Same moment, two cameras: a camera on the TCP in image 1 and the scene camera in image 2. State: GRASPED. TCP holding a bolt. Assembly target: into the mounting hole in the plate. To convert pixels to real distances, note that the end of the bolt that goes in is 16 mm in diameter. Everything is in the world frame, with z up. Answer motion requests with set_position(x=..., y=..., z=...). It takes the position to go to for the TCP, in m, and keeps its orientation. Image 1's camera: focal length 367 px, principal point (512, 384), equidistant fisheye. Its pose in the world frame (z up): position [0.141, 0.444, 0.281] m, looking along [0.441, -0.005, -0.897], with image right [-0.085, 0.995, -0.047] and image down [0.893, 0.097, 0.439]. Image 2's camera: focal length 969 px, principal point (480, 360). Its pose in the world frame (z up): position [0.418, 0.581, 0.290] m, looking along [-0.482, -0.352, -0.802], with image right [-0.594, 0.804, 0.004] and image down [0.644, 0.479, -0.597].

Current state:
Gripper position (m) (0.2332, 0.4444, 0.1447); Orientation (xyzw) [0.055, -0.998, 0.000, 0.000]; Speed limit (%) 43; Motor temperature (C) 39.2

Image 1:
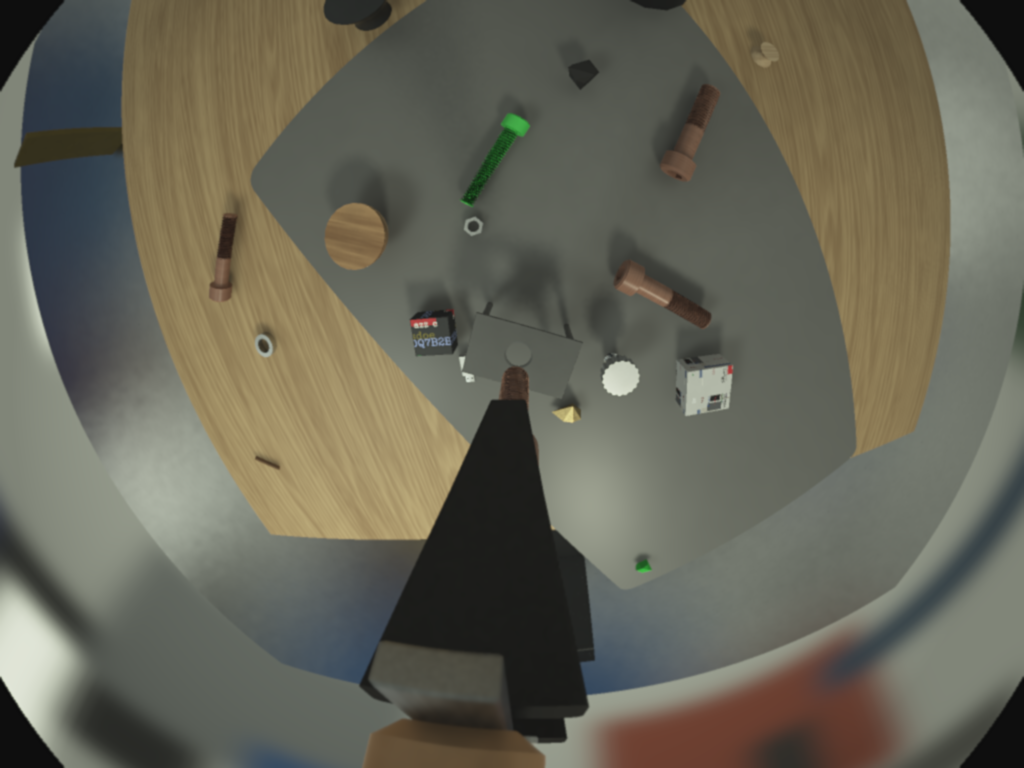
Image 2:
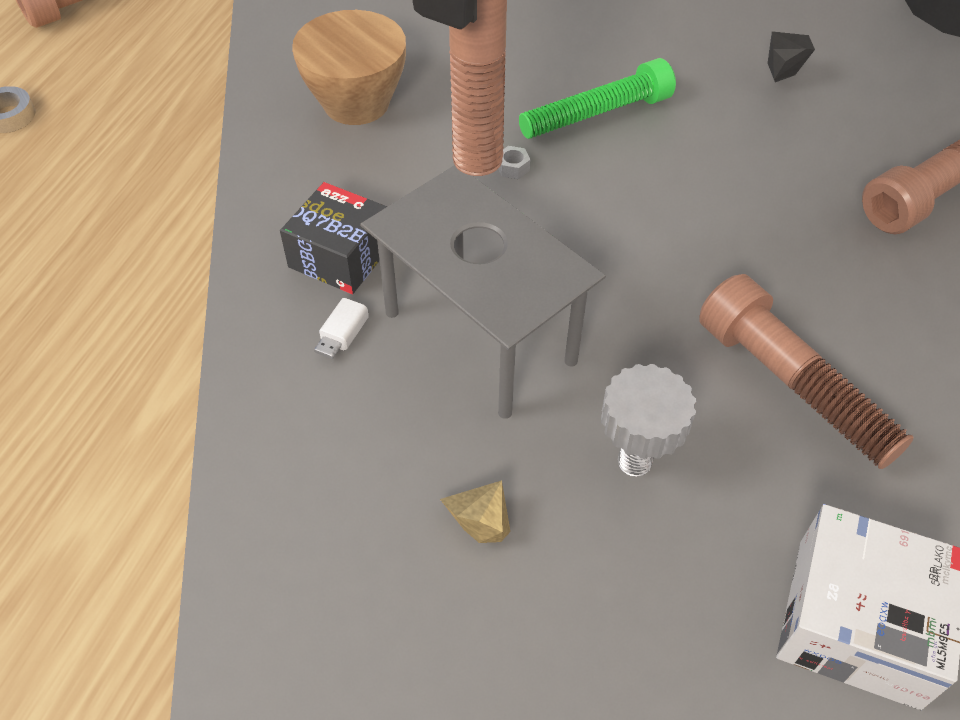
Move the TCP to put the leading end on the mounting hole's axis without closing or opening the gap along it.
set_position(x=0.2332, y=0.4449, z=0.1447)
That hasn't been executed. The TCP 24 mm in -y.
set_position(x=0.2332, y=0.4204, z=0.1447)
